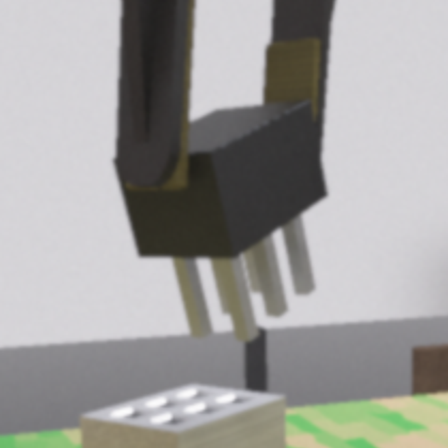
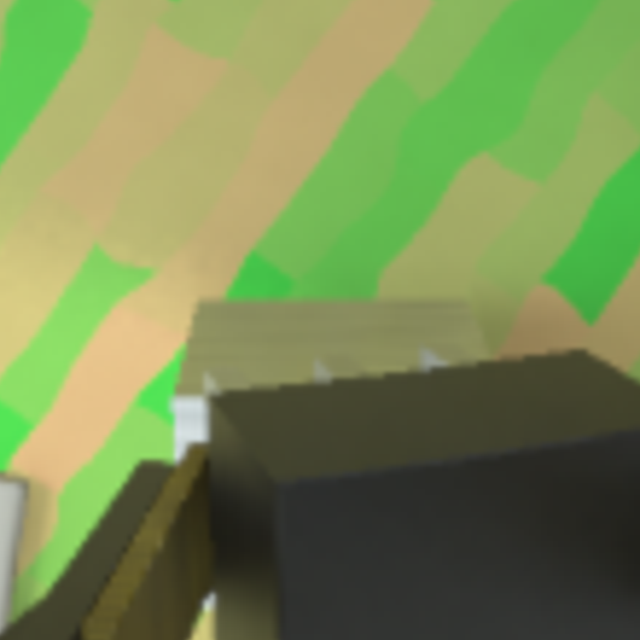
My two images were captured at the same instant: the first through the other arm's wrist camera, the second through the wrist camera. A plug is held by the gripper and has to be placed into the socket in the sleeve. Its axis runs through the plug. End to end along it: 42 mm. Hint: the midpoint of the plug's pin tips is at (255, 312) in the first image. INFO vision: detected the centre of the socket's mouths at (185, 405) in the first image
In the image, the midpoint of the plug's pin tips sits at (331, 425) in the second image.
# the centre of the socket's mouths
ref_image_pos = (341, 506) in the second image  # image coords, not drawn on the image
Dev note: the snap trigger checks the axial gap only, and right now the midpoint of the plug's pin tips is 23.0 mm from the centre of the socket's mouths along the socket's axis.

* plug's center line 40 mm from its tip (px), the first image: (215, 135)
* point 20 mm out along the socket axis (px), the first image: (183, 321)
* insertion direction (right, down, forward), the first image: [0.03, 0.99, 0.16]
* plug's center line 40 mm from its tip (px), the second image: (490, 584)
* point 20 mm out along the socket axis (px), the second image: (346, 575)
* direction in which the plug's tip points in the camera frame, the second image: [-0.31, -0.11, 0.94]
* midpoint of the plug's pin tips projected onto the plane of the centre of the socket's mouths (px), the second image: (326, 360)
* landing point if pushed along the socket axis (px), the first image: (257, 413)
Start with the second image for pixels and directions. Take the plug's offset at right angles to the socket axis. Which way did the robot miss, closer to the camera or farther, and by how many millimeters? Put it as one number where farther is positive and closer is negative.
-19.4 mm
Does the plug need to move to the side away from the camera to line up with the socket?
Yes
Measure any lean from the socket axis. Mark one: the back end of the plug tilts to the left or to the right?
right
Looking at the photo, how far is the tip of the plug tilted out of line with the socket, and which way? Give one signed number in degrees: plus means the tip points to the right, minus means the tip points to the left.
-17°
